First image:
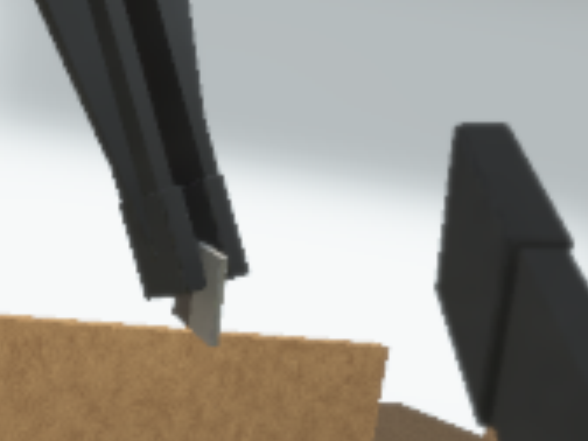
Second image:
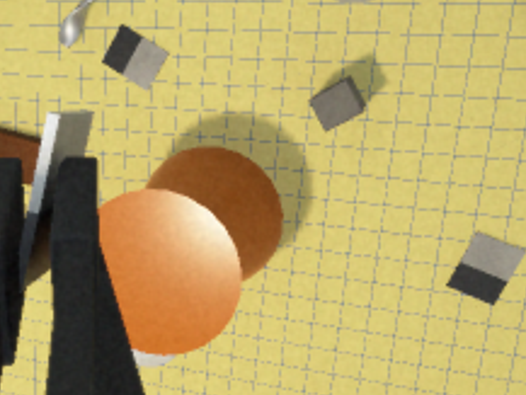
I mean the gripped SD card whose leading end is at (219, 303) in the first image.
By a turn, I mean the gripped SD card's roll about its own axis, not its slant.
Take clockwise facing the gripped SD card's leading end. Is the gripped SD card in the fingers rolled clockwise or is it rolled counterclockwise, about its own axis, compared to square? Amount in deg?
Clockwise, 13.6 degrees
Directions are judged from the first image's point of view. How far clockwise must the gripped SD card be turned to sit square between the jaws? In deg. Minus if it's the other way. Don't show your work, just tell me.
-13.6
